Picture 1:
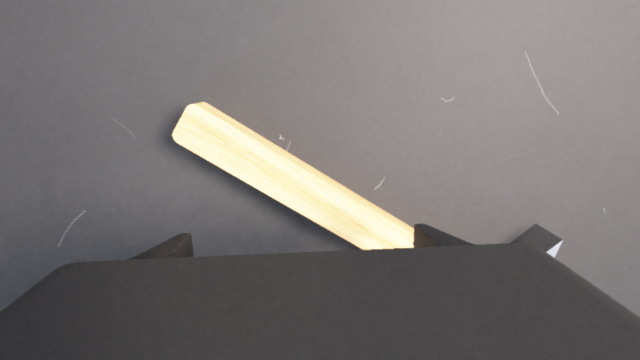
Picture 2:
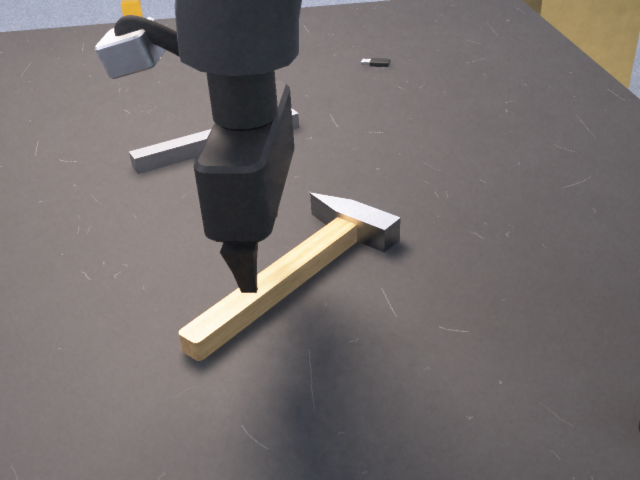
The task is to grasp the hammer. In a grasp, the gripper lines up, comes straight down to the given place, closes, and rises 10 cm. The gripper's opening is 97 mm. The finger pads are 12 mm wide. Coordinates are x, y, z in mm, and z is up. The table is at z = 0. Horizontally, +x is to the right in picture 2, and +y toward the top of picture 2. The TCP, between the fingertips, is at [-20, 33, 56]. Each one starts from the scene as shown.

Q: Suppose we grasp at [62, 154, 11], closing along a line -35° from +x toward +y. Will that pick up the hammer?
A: No.

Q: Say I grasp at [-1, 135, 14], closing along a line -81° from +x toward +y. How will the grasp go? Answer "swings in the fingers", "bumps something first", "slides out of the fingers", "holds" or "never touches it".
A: bumps something first

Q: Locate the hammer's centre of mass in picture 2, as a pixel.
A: [349, 228]

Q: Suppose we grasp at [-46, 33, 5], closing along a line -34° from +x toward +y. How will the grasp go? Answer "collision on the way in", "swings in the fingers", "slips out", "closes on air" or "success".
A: swings in the fingers

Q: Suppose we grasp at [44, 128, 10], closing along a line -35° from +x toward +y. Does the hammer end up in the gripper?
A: Yes.

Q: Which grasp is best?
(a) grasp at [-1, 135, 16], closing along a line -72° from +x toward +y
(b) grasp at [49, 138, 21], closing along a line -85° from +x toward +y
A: (b)

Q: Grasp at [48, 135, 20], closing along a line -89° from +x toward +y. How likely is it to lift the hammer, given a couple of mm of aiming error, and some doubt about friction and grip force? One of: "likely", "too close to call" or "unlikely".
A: too close to call

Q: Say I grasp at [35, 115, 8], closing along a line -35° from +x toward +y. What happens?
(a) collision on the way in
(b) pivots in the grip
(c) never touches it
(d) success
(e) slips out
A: d

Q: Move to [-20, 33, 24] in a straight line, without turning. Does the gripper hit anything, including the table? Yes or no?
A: No

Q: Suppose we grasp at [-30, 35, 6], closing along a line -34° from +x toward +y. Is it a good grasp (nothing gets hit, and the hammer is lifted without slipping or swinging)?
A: No

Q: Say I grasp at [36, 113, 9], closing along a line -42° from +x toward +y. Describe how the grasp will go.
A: It's held firmly, and lifts cleanly.
